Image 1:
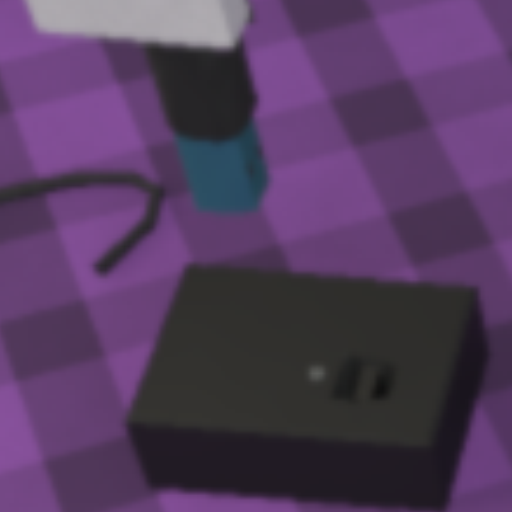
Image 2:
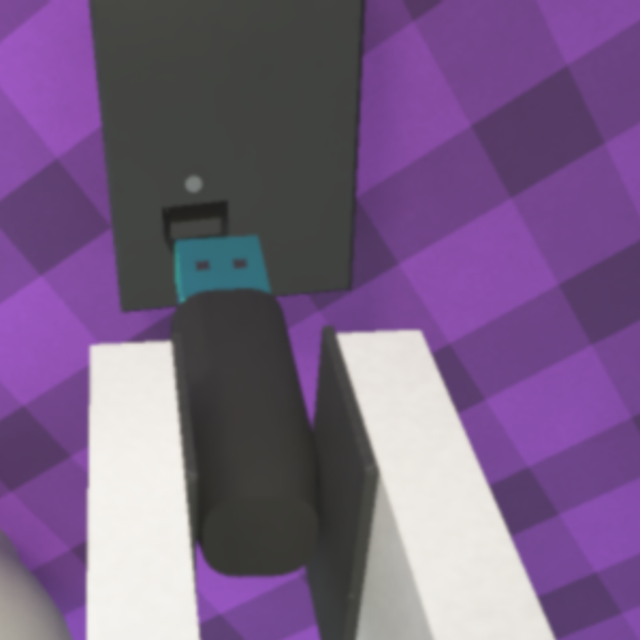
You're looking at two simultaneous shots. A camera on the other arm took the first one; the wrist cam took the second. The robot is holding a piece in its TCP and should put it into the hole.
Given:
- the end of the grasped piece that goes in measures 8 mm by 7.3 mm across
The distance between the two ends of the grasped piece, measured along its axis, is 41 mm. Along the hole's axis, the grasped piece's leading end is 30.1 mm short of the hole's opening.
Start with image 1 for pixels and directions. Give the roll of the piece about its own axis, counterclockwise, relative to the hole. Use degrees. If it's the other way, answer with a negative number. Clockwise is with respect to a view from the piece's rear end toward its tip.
-3
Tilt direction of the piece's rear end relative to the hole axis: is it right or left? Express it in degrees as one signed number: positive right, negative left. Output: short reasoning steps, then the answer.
Tip at (235, 193)
20 mm back along its center line: (198, 58)
If it were straight, that would be at (198, 58)
The difference has a component of 0.0 px left
At about 8.79 px/mm, that's 0.0 / 8.79 = 0.0 mm
Its rear end leans asin(0.0 / 20) = 0° that way
=> 0
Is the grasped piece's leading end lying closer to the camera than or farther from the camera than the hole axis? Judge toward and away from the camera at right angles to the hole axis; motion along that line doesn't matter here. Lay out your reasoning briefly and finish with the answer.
Image 1: tip at (235, 193), hole at (365, 379)
Image 2: tip at (215, 269), hole at (196, 231)
Let g be the gap along the axis, d the offset away from image 1's camera, and s the offset to the right in image 1
s ≈ -9.9 mm
In image 1 it looks 25.0 mm out along the axis: 0.72 g + 0.69 d + 0.01 s = 25.0
In image 2 it looks 1.4 mm across the axis (right is positive): 0.95 d + 0.32 s = 1.4
Solving: g = 30.3 mm, d = 4.8 mm
=> Farther
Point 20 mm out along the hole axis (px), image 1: (338, 265)
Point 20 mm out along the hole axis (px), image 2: (208, 312)
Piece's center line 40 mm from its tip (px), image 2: (258, 532)
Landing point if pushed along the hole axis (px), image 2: (195, 148)
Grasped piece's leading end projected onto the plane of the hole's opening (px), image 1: (285, 370)
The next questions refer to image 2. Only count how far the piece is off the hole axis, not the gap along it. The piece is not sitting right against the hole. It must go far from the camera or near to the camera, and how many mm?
Far from the camera, by 10.9 mm.
